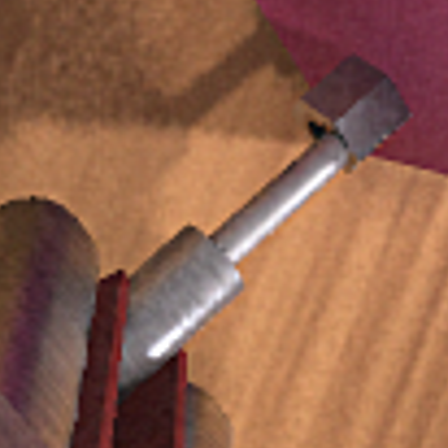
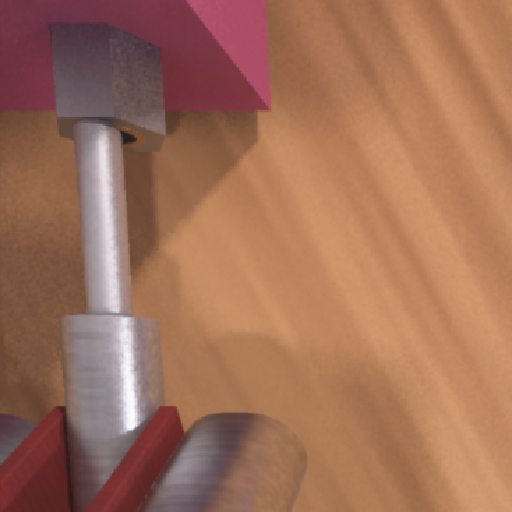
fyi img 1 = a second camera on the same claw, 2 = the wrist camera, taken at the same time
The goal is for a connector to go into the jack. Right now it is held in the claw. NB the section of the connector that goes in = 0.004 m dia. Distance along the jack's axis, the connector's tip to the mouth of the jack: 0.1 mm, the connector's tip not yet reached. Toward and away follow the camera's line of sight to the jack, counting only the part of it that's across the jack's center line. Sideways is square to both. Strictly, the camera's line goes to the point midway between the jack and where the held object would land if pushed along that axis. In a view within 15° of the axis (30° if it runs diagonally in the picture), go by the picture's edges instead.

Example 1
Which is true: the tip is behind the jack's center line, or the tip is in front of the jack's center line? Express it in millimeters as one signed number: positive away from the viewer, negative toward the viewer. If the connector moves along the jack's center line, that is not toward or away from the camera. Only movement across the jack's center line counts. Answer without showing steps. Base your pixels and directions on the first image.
-2.8
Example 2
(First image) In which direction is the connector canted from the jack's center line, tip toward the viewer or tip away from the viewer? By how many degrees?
0 degrees
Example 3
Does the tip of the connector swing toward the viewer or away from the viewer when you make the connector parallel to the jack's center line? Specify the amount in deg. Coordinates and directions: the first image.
0 degrees
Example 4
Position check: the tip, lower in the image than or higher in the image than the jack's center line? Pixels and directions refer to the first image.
lower
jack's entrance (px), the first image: (324, 137)
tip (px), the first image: (340, 144)
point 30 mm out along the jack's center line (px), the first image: (112, 325)
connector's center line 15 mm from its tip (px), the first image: (236, 237)
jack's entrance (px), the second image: (112, 135)
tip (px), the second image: (97, 124)
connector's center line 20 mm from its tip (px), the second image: (112, 341)
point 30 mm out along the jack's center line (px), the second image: (132, 441)
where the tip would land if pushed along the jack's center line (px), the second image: (97, 122)
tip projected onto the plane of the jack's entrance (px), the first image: (341, 143)
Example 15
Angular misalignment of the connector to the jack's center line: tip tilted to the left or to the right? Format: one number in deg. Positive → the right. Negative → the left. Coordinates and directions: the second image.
0
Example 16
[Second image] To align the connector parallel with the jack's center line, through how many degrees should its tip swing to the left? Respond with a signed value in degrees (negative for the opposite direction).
0
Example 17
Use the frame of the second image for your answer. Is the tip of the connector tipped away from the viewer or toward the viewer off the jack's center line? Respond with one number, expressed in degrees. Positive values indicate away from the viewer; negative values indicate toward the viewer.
0
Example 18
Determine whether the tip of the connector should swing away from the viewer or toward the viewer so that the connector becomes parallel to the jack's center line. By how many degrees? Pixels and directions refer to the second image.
0 degrees
